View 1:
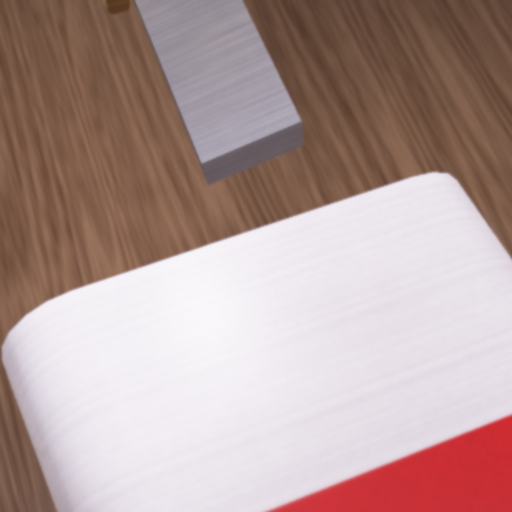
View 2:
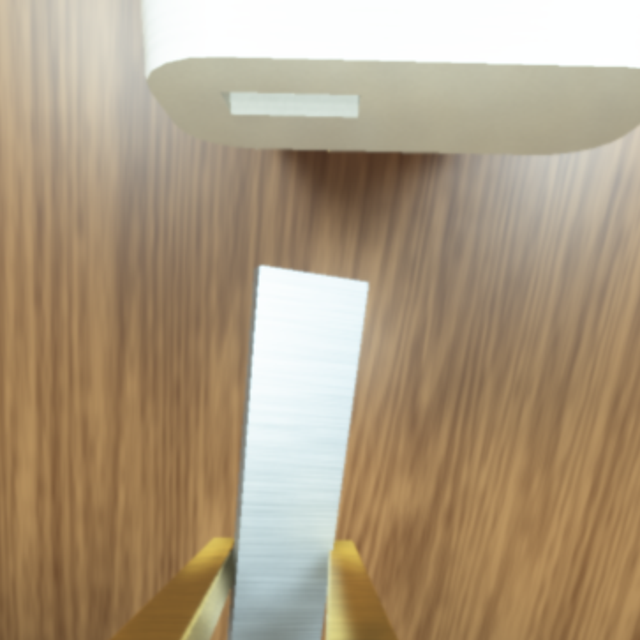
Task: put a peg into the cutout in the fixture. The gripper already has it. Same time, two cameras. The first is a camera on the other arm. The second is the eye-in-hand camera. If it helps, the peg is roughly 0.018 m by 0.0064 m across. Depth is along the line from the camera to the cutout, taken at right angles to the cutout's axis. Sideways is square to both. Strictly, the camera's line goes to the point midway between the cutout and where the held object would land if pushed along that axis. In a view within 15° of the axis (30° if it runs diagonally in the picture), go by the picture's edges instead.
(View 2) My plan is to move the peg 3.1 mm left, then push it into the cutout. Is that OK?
Not yet. Swing the peg's back end 6° right, pivoting on its tip. Roll it 16° counterclockwise, as seen from its back end. Then make that move, and slide it straight in.
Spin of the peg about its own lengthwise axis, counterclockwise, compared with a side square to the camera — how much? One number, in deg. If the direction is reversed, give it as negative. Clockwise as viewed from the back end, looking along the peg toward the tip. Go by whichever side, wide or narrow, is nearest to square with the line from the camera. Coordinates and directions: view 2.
-13
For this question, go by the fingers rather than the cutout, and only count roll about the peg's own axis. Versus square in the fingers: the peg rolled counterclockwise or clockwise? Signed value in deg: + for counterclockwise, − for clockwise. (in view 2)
-16
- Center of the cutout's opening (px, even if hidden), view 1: (332, 259)
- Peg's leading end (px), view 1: (253, 154)
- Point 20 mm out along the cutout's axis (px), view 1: (279, 169)
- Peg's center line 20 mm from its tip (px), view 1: (217, 73)
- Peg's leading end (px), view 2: (311, 275)
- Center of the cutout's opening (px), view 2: (292, 105)
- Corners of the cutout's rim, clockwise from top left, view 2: (220, 92), (360, 95), (357, 117), (230, 114)
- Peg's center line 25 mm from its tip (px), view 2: (295, 425)
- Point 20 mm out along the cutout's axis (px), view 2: (292, 247)
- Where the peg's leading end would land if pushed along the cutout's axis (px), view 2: (312, 104)
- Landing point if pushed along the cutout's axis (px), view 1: (316, 263)
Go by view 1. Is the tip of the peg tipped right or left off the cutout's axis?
Left
